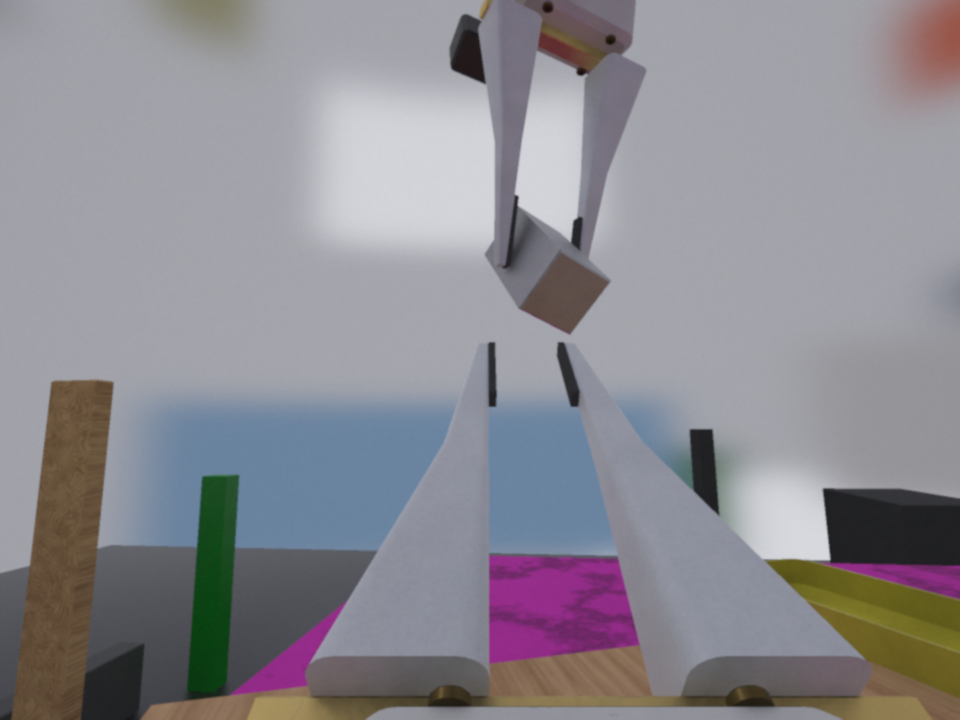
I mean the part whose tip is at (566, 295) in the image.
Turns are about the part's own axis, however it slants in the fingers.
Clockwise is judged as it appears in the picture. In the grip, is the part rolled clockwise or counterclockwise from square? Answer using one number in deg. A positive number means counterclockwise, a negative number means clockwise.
-13
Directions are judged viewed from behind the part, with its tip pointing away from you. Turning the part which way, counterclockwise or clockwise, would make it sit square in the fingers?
Clockwise
